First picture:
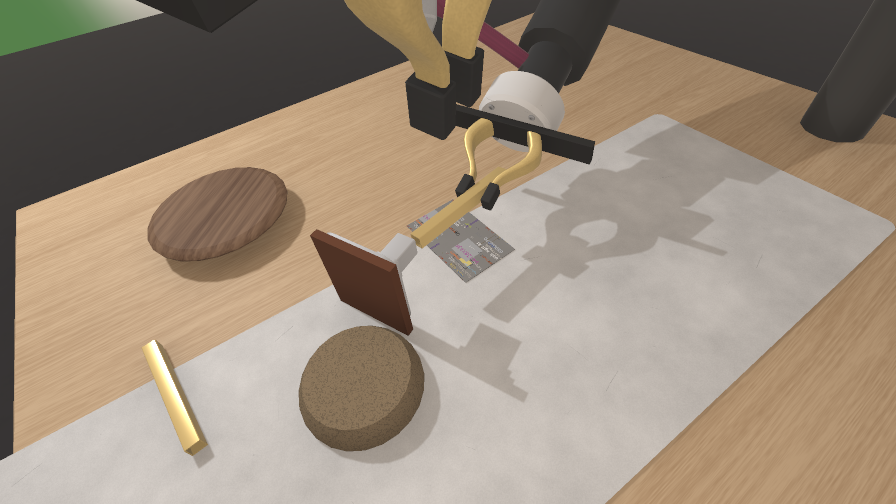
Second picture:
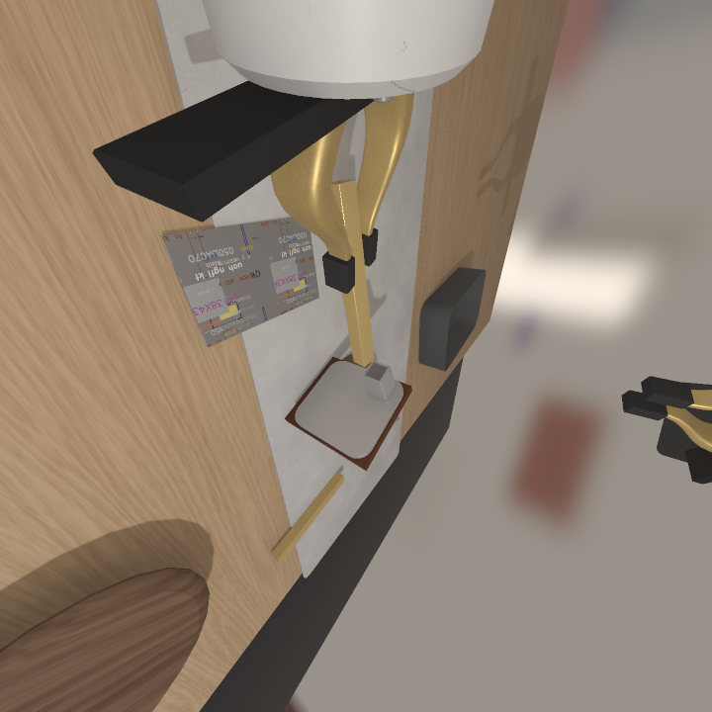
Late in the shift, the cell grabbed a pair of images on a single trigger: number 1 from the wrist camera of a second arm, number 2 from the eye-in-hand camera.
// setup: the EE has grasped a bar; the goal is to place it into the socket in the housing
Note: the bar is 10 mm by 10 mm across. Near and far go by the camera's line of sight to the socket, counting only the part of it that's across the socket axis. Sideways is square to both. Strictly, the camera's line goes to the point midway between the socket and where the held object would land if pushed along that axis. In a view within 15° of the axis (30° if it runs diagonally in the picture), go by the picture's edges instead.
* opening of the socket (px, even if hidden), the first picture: [407, 243]
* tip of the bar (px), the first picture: [416, 241]
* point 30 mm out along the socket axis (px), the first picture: [431, 215]
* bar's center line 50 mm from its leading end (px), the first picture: [464, 203]
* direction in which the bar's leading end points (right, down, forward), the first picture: [-0.69, 0.58, -0.43]
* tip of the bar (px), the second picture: [363, 359]
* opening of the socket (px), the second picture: [376, 371]
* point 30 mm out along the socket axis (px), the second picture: [365, 340]
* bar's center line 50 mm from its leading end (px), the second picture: [354, 287]
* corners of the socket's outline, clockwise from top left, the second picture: [373, 362], [388, 367], [379, 380], [364, 375]
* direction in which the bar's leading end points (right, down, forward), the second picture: [0.13, 0.76, 0.63]
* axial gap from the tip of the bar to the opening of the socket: 9.3 mm
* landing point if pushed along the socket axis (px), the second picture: [367, 368]
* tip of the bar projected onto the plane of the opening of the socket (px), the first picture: [408, 249]
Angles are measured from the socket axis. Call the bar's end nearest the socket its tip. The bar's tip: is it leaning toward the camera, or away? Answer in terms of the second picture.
toward
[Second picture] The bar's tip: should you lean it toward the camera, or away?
away
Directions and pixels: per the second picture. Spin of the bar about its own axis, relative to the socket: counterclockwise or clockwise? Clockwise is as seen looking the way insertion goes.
clockwise
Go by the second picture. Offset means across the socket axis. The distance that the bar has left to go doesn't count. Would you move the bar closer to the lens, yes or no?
Yes
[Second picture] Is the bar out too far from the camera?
Yes
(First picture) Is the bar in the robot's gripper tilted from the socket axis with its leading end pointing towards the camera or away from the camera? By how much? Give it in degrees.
away, 8°
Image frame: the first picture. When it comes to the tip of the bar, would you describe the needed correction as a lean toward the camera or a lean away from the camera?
Toward
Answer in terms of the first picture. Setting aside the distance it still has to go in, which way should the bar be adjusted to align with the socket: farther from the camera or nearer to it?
Nearer
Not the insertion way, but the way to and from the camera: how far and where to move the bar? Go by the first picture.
6.1 mm closer to the camera
